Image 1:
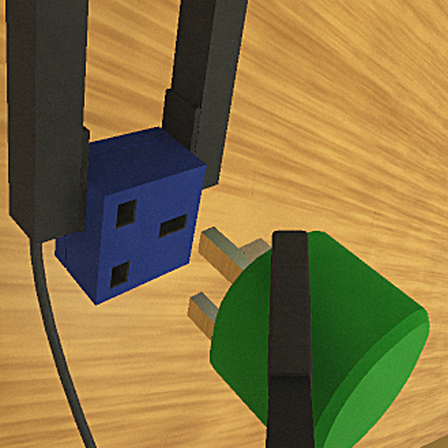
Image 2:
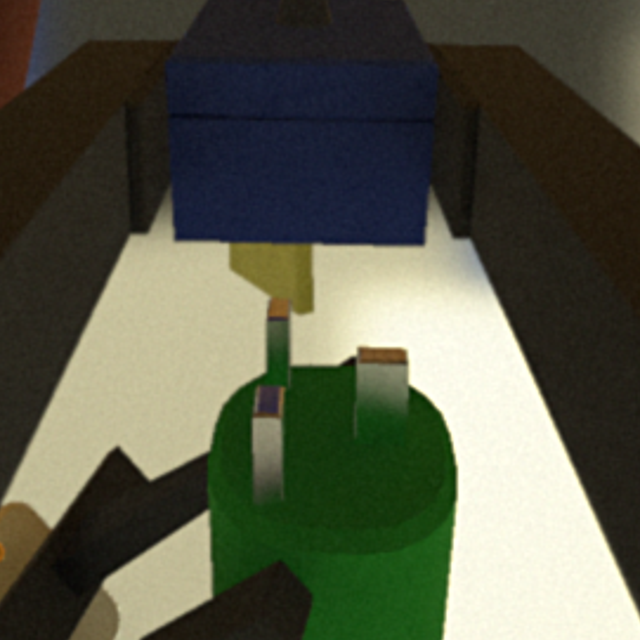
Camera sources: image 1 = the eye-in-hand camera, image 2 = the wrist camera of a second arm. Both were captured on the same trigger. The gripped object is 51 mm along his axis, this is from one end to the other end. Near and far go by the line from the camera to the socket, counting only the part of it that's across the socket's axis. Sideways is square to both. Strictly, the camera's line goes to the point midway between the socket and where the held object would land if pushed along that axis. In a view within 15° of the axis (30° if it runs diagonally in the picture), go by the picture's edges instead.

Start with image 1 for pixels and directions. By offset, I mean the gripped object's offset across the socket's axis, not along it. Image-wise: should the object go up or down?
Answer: Down

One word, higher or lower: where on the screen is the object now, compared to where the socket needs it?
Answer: higher

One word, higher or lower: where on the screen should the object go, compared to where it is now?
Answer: lower
